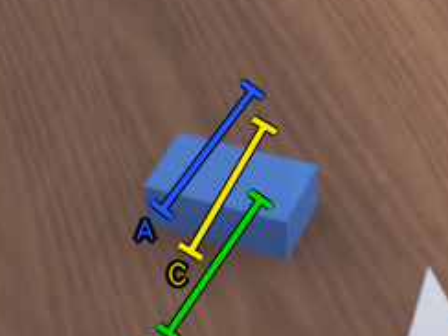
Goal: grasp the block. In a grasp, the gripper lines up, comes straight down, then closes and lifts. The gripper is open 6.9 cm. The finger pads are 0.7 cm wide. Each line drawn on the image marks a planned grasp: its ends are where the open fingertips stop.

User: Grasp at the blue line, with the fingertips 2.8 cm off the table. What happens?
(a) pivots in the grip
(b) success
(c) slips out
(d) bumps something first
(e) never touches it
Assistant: e
